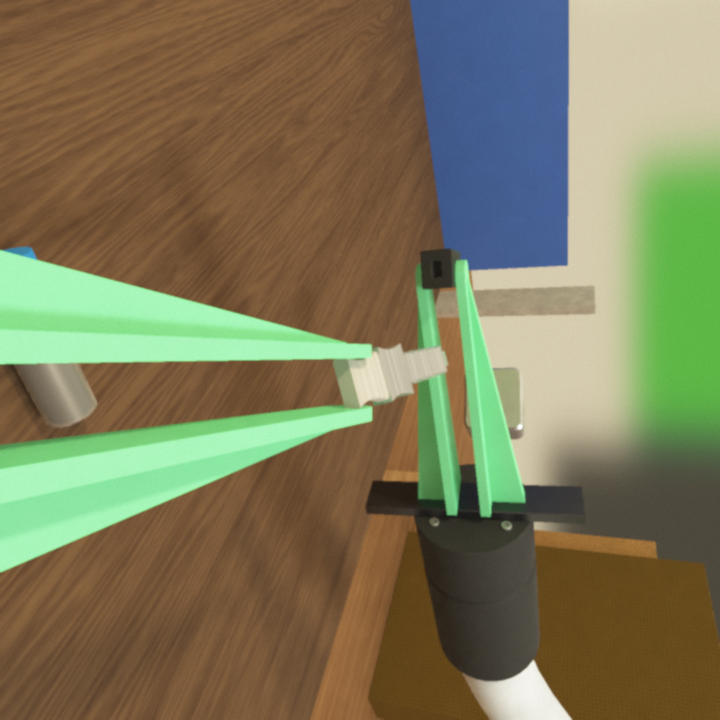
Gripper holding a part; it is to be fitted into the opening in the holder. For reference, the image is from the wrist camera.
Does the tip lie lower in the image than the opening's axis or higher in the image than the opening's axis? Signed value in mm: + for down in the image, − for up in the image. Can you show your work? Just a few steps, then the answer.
Tip at [442, 358], opening at [436, 269]
Gap along the axis ≈ 4.0 mm
Pushed straight in, it lands at [444, 357]
Its miss has a component of 88.1 px down in the image
Scale that way ≈ 2.76 px/mm
Offset = 88.1 / 2.76 = 31.9 mm
=> 31.9
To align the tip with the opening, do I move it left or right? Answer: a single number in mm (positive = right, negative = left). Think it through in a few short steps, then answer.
Tip at [442, 358], opening at [436, 269]
Gap along the axis ≈ 4.0 mm
Pushed straight in, it lands at [444, 357]
Its miss has a component of 9.5 px right
Scale that way ≈ 2.75 px/mm
Offset = 9.5 / 2.75 = 3.5 mm
=> -3.5
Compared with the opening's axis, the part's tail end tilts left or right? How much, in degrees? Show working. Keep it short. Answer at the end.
Tip at [442, 358]
50 mm back along its center line: [380, 375]
If it were straight, that would be at [415, 383]
The difference has a component of 35.7 px left
At about 3.51 px/mm, that's 35.7 / 3.51 = 10.2 mm
Its tail end leans asin(10.2 / 50) = 12° that way, so its tip points right
=> 12° left
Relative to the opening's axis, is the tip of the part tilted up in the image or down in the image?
Down
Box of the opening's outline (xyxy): [431, 260, 442, 278]
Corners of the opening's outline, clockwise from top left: [431, 261], [441, 260], [442, 277], [432, 278]
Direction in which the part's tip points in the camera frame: [0.48, -0.09, 0.87]
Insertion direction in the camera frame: [0.29, -0.13, 0.95]
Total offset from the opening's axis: 32.1 mm
